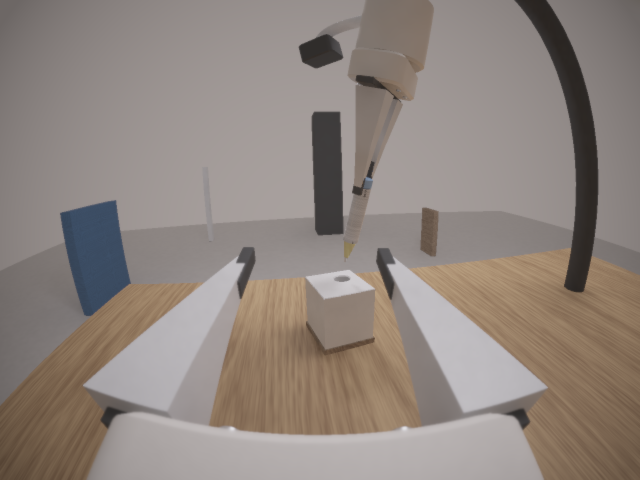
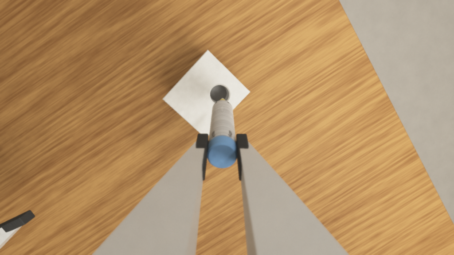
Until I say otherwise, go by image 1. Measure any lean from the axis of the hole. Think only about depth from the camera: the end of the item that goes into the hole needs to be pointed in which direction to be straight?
Toward the camera

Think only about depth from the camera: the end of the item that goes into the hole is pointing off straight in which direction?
Away from the camera

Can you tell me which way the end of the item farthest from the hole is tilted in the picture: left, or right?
Right

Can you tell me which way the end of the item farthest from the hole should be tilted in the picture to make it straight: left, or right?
Left

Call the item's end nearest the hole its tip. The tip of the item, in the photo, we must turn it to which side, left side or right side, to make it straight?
right

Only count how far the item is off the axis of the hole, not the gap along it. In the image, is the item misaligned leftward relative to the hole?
No

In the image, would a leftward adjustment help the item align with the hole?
Yes

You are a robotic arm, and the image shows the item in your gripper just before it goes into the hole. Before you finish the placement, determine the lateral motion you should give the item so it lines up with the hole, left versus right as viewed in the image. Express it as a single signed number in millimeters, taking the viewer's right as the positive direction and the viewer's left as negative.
-3.7 mm
